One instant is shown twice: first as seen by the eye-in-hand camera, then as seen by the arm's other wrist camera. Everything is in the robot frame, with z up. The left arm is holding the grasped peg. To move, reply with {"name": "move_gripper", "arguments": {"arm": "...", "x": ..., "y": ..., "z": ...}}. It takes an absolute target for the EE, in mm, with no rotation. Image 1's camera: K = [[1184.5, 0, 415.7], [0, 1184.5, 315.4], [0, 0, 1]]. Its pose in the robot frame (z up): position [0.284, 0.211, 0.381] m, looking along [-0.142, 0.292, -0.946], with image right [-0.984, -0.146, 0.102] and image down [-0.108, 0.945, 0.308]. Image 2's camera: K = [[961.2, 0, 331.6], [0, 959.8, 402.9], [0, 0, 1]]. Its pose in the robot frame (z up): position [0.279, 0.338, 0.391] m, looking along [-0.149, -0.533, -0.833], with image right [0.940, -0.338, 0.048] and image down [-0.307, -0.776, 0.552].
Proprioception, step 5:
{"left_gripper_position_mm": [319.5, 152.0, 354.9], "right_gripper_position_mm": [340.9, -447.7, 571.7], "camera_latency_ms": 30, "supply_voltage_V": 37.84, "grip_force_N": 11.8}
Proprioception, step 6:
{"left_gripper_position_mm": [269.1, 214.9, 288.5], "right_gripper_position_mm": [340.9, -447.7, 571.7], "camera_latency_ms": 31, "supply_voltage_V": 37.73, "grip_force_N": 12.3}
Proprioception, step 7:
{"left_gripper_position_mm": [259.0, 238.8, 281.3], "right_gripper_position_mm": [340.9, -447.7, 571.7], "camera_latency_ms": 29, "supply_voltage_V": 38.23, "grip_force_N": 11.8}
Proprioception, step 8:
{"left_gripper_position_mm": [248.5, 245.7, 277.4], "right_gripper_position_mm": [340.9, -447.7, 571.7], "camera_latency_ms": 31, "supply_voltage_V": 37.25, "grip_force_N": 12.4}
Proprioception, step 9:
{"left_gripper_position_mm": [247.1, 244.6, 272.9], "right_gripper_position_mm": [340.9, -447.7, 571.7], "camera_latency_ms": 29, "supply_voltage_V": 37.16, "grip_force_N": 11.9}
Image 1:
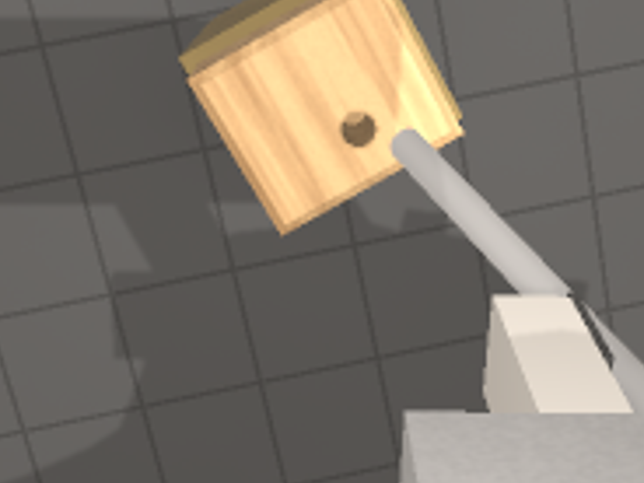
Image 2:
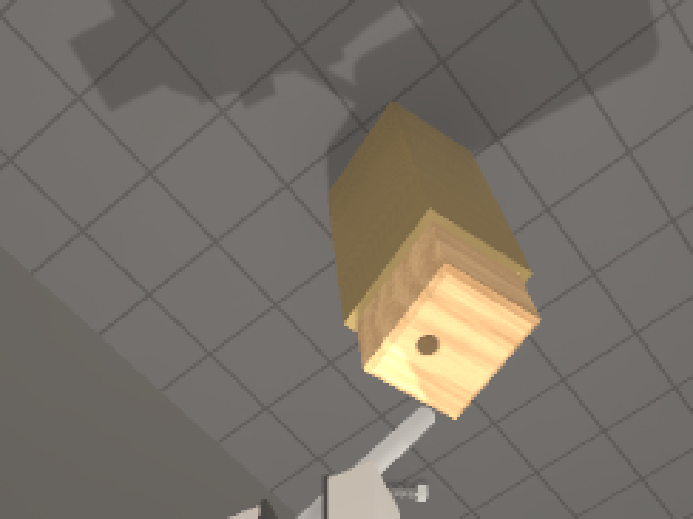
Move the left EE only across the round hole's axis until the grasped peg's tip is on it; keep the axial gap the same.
{"name": "move_gripper", "arguments": {"arm": "left", "x": 251.2, "y": 246.9, "z": 272.9}}
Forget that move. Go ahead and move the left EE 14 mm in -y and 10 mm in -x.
{"name": "move_gripper", "arguments": {"arm": "left", "x": 237.1, "y": 230.6, "z": 272.9}}
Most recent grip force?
11.9 N
